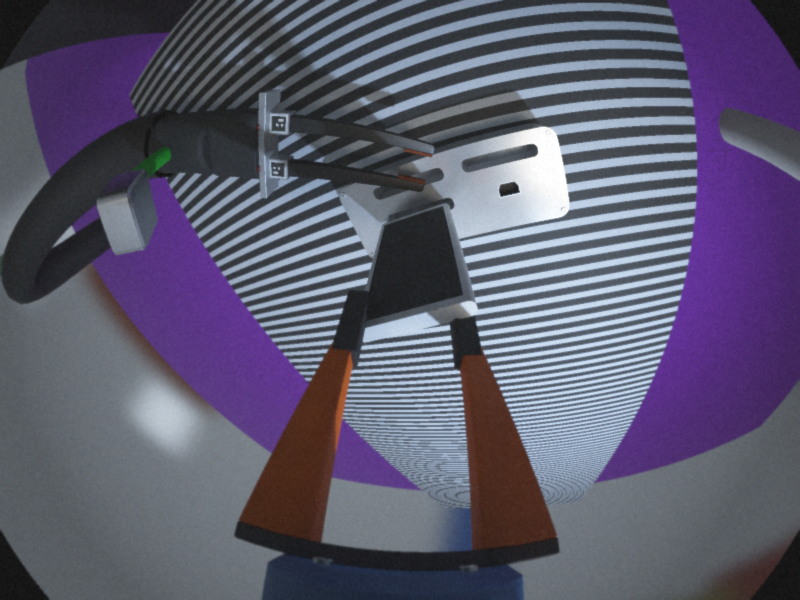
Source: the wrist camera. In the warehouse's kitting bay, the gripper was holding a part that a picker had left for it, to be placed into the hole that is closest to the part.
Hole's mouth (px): (418, 212)
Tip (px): (415, 218)
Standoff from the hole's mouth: 6 mm
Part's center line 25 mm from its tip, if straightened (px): (409, 230)
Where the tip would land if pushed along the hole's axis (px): (416, 215)

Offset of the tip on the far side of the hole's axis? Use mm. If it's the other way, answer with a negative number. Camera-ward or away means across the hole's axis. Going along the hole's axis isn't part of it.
4

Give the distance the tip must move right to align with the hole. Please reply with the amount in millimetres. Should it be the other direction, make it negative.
1

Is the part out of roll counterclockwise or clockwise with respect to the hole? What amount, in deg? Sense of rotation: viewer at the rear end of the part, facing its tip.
Clockwise, 1 degree

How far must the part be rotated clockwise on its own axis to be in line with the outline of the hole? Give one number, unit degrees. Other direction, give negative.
-1

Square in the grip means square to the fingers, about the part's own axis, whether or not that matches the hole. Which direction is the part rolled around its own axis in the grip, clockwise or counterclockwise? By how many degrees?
Counterclockwise, 22 degrees

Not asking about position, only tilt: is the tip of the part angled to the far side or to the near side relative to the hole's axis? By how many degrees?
Far side, 4 degrees

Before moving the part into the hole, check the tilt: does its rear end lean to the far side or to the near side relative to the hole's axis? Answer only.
Near side
